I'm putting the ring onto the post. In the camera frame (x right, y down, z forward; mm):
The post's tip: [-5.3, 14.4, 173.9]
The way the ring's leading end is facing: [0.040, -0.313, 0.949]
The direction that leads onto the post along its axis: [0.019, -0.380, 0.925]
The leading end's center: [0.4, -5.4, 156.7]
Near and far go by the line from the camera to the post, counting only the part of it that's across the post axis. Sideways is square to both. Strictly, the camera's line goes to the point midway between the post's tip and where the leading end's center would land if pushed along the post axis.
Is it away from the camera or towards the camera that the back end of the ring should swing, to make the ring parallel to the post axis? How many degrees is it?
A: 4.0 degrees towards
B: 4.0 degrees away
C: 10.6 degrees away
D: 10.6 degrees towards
B
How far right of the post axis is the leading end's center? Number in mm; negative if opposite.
4
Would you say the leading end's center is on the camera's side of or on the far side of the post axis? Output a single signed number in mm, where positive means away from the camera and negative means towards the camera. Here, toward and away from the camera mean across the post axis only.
-25
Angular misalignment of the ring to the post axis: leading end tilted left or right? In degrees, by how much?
right, 1.5 degrees
